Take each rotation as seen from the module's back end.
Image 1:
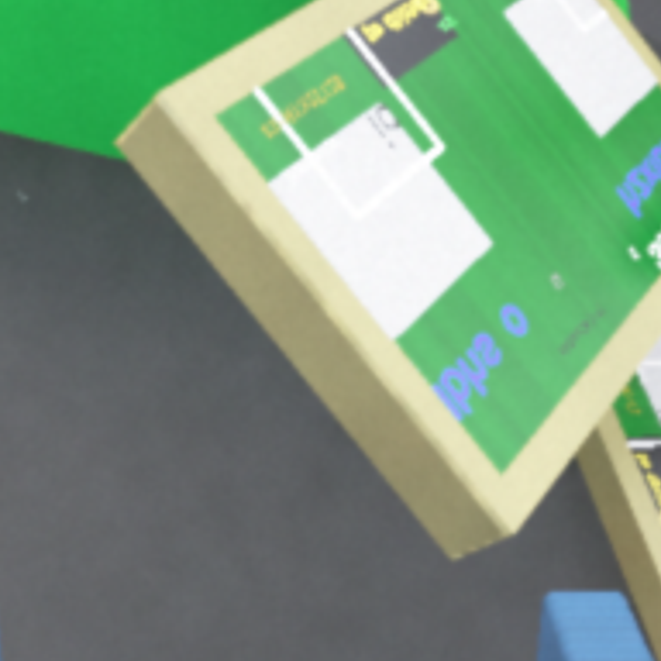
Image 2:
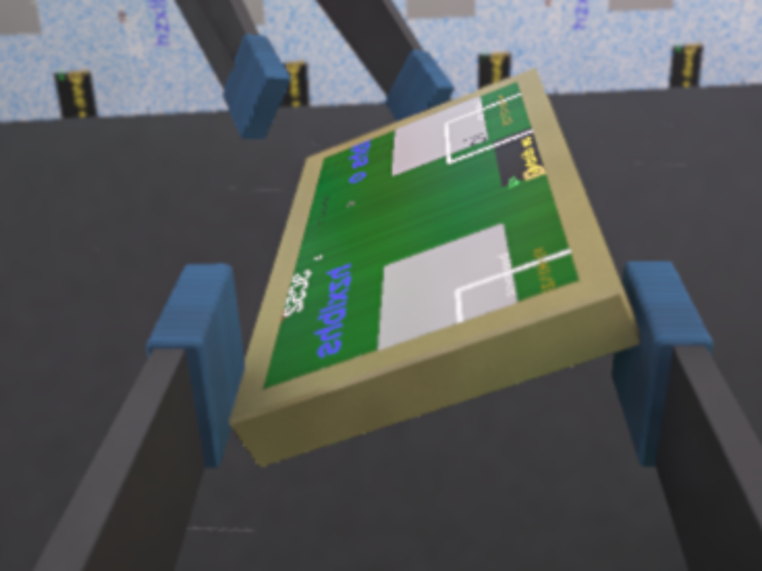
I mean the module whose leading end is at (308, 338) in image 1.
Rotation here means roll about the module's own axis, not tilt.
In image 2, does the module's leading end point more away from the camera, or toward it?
away

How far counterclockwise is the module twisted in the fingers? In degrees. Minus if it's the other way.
22.7
